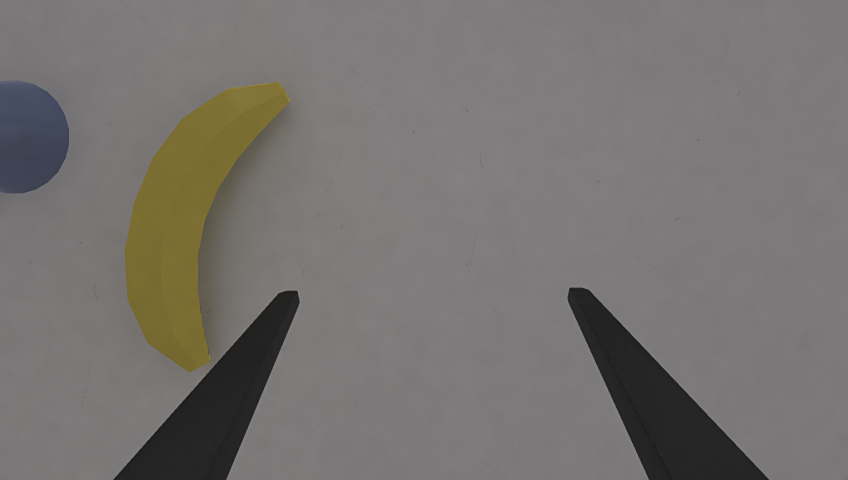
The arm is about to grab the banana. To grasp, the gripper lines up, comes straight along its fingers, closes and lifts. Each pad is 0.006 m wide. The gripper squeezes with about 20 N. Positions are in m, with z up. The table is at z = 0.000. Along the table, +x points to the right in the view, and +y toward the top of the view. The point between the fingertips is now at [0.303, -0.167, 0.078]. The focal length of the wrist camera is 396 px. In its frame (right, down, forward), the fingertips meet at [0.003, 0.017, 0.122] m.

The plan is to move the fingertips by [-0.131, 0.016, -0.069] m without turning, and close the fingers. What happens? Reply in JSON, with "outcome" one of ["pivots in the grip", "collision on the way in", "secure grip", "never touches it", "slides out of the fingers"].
{"outcome": "secure grip"}

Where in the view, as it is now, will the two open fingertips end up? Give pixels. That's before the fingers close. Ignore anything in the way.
[79, 242] and [247, 240]

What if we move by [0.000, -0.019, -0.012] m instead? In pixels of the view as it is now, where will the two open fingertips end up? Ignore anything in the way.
[311, 347] and [555, 345]

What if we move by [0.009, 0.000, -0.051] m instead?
[358, 278] and [549, 276]

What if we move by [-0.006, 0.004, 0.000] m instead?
[278, 283] and [547, 280]

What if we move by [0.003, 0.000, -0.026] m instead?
[328, 285] and [550, 283]

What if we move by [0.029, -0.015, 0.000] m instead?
[393, 344] and [665, 342]

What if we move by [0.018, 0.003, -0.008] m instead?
[361, 283] and [616, 280]

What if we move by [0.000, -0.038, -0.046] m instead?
[335, 369] and [530, 367]
